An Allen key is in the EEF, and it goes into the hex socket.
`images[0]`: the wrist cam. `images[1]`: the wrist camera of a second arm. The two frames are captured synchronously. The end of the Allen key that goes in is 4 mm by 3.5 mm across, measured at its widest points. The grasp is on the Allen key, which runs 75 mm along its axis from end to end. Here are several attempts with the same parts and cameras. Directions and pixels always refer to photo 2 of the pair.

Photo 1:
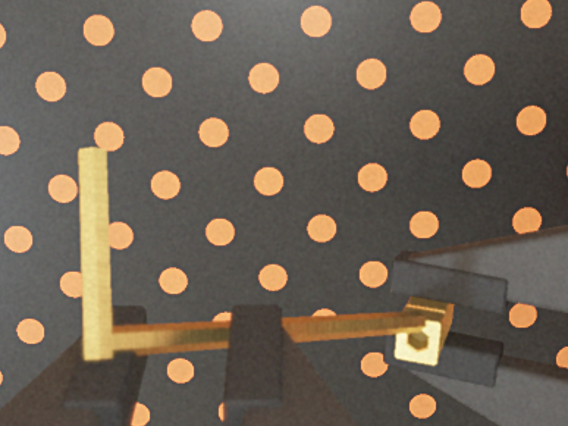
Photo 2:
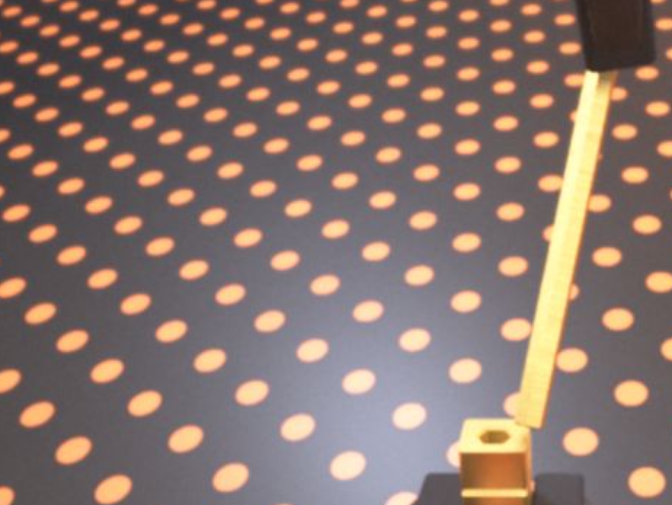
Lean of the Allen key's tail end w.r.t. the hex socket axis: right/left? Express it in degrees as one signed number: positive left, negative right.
-14.5
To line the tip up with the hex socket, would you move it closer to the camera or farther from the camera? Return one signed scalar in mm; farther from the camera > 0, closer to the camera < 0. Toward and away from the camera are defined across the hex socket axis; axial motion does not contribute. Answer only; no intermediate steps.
+0.5
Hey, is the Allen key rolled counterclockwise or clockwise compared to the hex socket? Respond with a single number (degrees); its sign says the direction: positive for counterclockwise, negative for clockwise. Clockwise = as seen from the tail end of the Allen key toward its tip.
+18.2
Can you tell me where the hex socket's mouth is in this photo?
(494, 435)
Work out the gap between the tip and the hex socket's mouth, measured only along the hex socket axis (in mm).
1.3 mm

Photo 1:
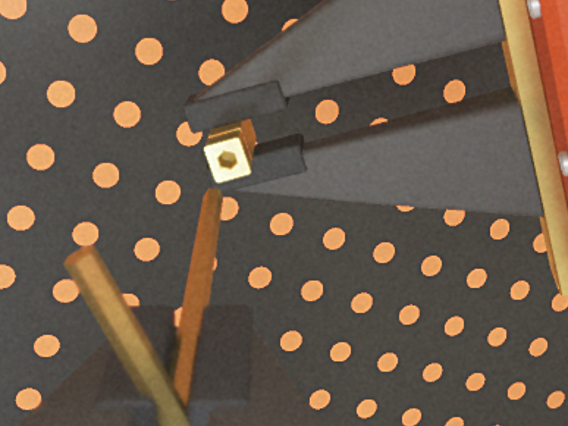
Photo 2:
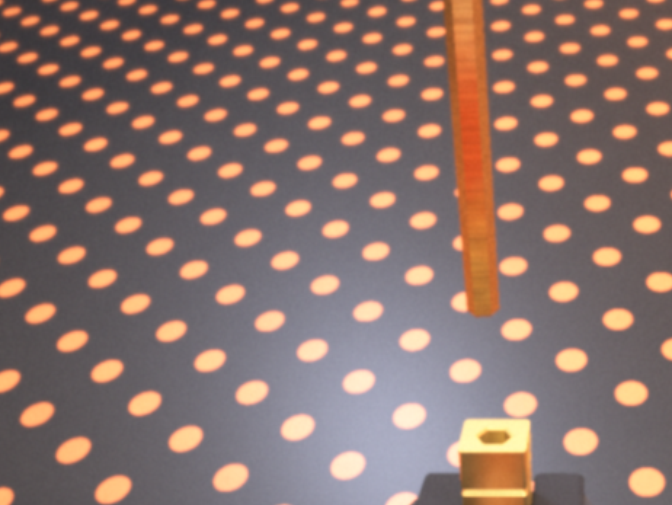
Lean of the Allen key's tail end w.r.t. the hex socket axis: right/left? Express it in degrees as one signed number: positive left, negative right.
+0.2
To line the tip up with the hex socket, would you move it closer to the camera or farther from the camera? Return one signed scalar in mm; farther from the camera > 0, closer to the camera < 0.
-1.6
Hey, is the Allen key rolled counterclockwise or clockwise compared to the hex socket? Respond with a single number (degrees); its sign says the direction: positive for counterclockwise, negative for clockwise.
+5.9
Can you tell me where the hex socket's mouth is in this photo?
(494, 435)
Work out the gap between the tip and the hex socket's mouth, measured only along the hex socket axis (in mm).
17.1 mm

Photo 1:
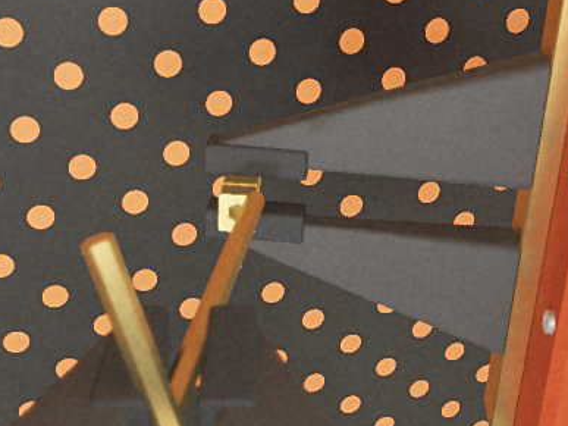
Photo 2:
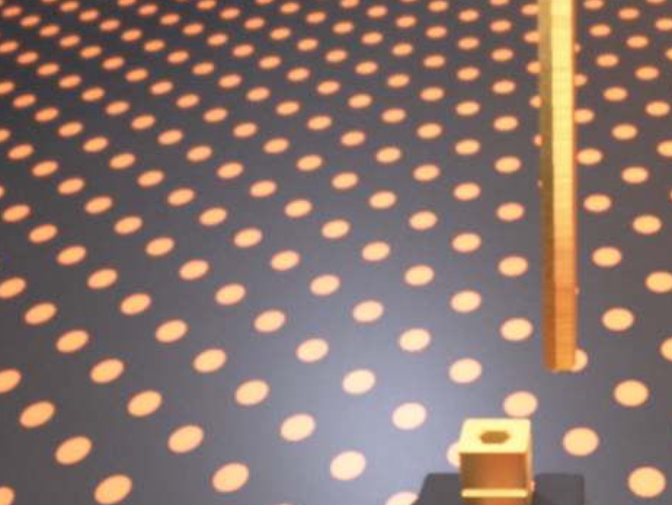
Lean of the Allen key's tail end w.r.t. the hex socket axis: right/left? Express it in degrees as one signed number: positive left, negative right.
-0.6
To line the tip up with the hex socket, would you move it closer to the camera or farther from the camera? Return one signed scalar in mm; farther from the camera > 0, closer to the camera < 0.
+5.2
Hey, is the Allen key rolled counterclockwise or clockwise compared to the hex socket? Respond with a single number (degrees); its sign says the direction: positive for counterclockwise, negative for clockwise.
+18.5
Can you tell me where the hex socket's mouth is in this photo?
(494, 435)
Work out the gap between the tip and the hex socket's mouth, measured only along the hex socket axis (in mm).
12.4 mm
